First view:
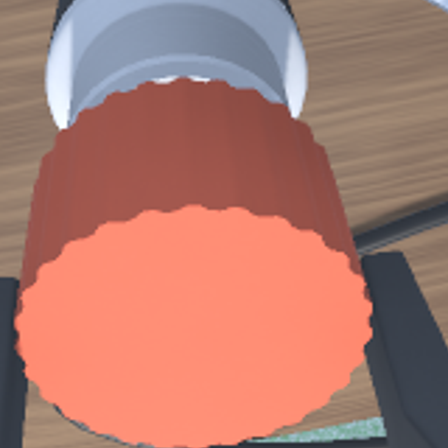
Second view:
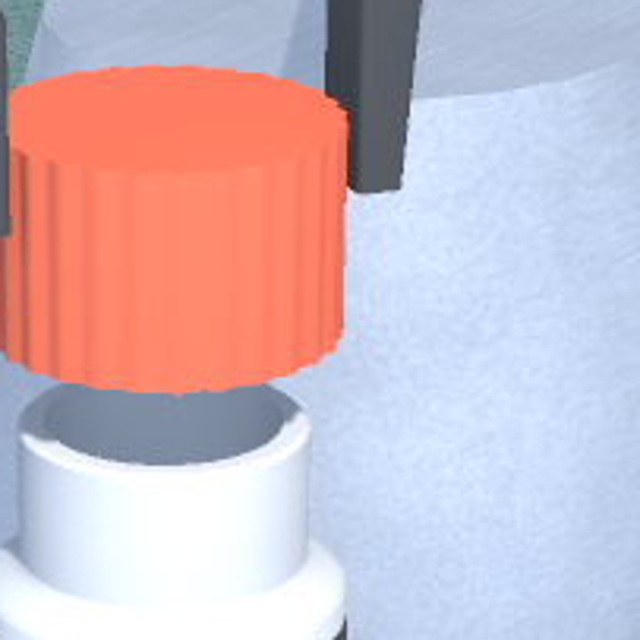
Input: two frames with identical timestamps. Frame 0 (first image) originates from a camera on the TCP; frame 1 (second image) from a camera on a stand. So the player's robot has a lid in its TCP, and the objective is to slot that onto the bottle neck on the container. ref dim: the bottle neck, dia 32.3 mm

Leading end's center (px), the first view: [185, 207]
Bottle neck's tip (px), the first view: [181, 159]
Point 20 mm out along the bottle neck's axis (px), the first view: [188, 257]
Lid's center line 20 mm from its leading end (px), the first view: [193, 320]
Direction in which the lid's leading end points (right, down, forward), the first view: [-0.10, -0.51, 0.85]
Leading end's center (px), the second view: [164, 327]
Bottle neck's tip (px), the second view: [163, 418]
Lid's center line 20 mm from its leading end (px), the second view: [164, 150]
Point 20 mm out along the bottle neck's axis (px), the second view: [164, 245]
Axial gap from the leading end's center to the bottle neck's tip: 10.6 mm
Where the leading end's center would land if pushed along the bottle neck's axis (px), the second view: [163, 418]
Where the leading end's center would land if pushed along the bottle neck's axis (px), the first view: [181, 159]
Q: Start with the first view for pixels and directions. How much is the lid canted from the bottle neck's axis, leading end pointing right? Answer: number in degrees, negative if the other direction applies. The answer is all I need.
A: 0
